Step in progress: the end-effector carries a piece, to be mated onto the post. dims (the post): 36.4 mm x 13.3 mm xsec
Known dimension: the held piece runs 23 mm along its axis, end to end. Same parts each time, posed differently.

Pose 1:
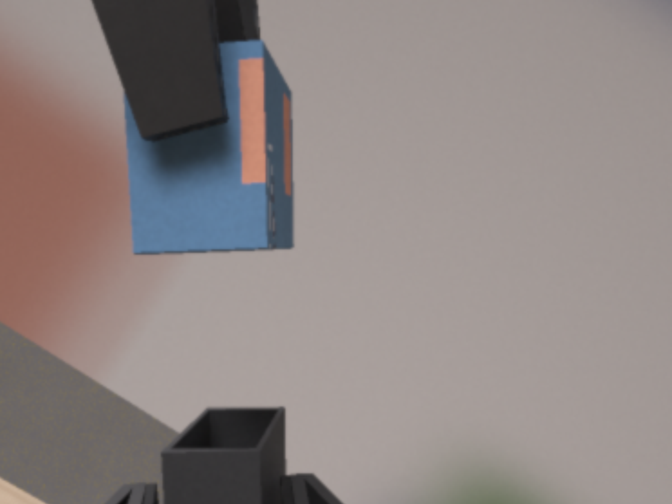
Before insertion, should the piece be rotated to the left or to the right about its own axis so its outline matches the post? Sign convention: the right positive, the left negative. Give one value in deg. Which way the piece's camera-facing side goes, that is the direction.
0
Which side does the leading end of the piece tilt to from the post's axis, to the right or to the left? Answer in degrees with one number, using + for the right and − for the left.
0
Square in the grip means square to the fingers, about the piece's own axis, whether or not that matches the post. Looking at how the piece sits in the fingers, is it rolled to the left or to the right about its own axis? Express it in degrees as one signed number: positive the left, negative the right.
0
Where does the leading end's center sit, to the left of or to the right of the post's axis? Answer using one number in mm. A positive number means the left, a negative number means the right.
0.0
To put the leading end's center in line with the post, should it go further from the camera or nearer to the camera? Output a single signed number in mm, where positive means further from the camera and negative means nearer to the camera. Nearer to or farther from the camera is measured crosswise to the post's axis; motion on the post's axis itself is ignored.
0.0
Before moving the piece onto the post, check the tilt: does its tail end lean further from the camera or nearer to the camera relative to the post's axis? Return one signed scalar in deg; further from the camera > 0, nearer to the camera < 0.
0
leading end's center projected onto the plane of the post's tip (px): [229, 426]
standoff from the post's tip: 25.4 mm

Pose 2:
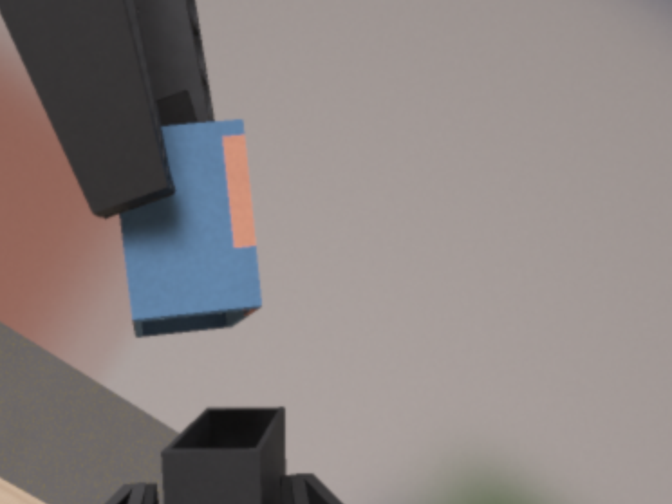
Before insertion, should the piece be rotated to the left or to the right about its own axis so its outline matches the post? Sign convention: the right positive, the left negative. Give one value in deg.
-14
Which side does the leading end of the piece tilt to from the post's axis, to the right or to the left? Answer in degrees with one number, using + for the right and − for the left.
4
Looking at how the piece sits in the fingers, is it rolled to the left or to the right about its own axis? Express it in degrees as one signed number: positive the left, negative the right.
-14
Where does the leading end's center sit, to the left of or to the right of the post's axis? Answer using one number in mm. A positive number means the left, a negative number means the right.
5.3
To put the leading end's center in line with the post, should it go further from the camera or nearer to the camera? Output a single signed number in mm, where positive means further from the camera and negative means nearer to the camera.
-2.7
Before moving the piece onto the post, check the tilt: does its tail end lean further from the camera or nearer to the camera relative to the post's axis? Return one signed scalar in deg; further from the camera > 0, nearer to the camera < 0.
7
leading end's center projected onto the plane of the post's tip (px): [194, 425]
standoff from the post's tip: 15.1 mm

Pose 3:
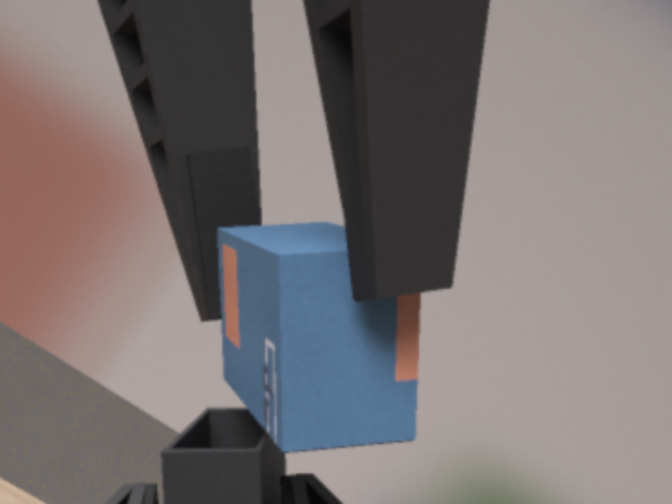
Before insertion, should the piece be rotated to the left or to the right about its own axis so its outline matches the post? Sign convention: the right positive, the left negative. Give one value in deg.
-19
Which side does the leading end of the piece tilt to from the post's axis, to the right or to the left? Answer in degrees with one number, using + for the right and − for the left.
0
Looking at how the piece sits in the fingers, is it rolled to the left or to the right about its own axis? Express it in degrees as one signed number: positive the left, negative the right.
13
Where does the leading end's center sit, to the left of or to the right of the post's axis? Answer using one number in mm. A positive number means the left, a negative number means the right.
-11.3
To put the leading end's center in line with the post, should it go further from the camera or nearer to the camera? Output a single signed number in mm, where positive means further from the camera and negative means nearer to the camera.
7.7
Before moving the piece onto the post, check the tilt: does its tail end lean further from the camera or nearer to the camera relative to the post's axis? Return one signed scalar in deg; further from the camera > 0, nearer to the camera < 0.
-6
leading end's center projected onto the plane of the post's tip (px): [307, 434]
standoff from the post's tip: 3.9 mm

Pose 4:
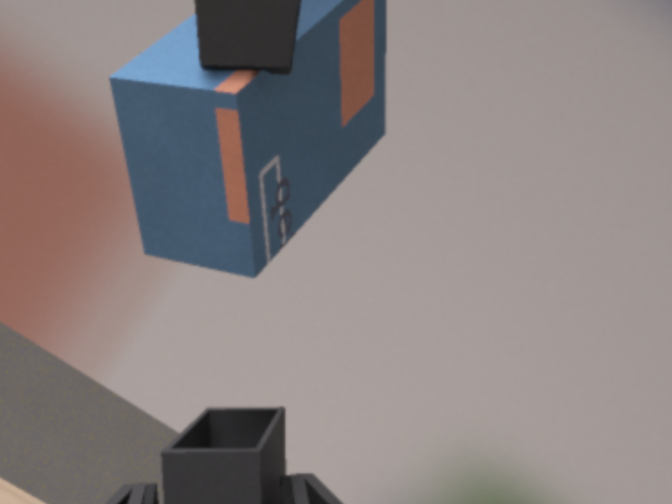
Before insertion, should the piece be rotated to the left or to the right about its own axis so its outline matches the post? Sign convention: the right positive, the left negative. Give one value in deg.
24
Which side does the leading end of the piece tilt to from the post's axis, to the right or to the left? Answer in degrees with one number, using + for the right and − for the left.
4
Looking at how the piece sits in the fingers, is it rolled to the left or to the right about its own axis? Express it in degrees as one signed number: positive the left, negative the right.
27
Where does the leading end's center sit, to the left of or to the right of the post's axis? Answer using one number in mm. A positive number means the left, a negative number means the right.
-7.0
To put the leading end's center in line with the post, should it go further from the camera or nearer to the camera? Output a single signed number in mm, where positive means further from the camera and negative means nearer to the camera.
0.7
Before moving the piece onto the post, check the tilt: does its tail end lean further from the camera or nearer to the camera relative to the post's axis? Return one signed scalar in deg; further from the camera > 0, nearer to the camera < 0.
-31
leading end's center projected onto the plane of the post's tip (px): [276, 426]
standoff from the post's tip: 33.1 mm

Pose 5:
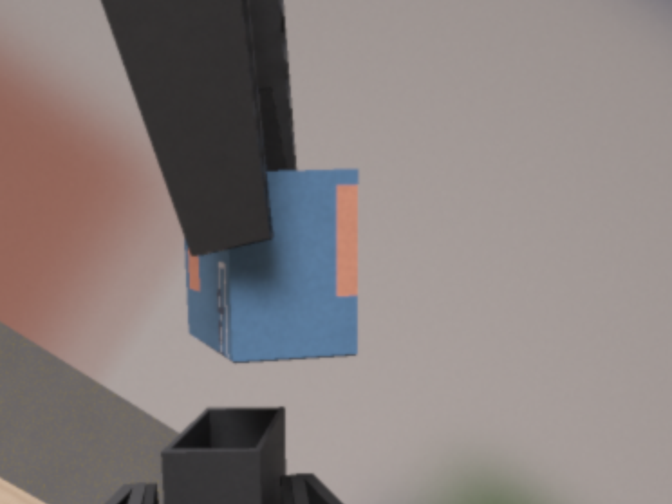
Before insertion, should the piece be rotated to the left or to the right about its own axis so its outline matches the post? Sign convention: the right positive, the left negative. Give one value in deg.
-19
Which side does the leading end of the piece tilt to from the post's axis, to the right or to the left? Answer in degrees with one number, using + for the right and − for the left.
0
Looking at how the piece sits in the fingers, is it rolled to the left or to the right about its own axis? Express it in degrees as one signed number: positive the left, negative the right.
-19
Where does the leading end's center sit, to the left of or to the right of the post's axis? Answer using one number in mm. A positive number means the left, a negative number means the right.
-5.3
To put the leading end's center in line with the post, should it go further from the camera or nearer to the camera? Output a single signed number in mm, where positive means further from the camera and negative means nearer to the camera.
-3.6
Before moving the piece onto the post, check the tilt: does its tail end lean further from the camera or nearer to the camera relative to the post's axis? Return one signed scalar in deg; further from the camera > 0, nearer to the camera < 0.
-1
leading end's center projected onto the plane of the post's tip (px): [264, 421]
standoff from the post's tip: 11.8 mm
